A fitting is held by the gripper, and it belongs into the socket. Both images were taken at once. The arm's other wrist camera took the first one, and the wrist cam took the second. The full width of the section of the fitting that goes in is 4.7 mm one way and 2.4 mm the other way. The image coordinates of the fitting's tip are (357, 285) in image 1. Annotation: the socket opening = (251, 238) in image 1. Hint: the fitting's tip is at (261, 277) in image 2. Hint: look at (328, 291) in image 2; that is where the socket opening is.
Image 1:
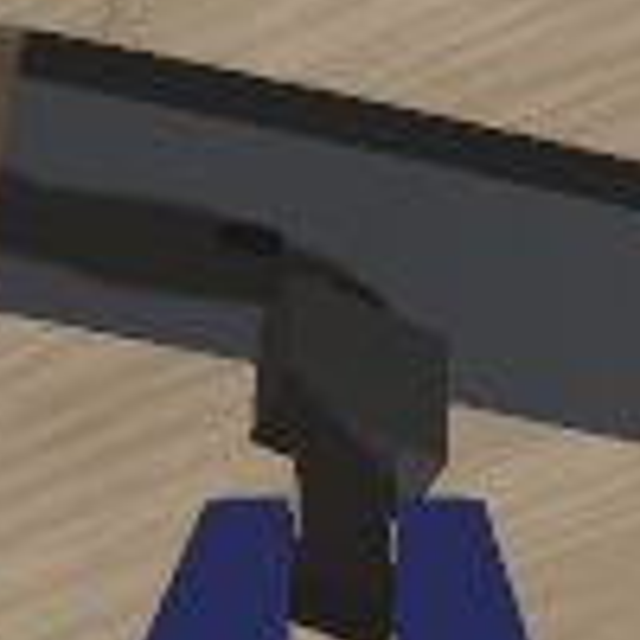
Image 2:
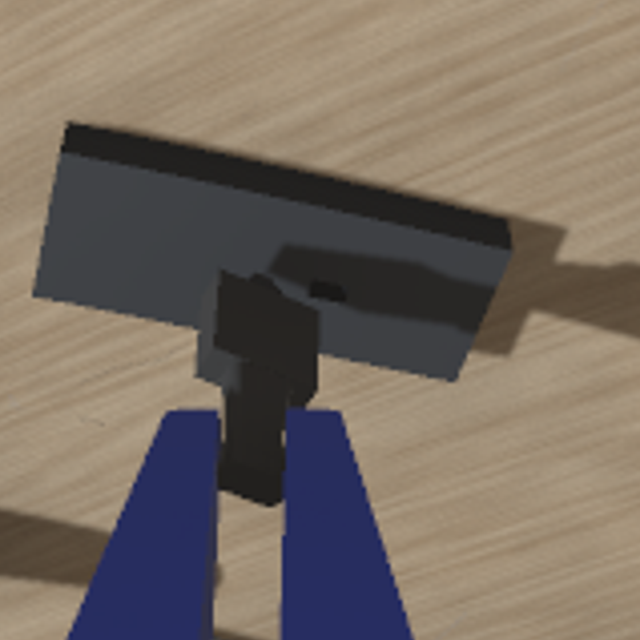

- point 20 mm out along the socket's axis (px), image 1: (234, 396)
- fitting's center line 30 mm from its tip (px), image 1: (345, 537)
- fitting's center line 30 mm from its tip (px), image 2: (254, 436)
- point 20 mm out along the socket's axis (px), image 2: (328, 392)
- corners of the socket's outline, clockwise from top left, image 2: (312, 279), (350, 287), (344, 304), (306, 296)
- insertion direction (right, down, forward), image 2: [0.00, -0.71, 0.70]
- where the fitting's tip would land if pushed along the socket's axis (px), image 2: (262, 270)
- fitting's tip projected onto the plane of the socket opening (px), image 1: (358, 273)
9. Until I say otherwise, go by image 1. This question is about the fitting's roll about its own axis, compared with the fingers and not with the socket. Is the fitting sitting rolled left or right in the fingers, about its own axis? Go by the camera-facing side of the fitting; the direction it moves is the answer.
right
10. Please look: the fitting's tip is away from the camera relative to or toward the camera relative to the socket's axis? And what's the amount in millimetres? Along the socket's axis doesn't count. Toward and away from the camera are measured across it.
away, 2.8 mm
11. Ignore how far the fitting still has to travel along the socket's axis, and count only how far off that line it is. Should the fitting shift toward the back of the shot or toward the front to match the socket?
Toward the front
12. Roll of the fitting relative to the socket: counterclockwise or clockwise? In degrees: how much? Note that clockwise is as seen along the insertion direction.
Can't tell exactly from this view: probably between 42° clockwise and 9° clockwise. I'd look again from closer, or from another side.
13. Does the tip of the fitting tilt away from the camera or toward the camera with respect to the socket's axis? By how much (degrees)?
0°
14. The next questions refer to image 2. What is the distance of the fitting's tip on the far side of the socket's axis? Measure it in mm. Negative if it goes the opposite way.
-3.4
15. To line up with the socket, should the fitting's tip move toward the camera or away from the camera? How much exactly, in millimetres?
away, 3.4 mm
